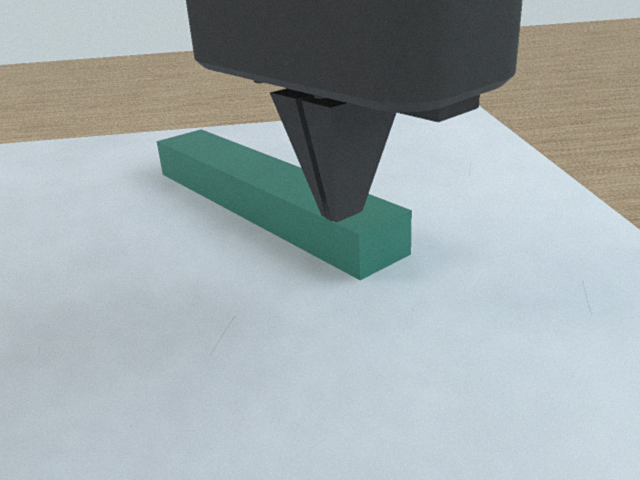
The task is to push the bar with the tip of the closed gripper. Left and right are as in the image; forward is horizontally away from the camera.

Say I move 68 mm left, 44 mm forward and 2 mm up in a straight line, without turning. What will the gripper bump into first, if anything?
Nothing
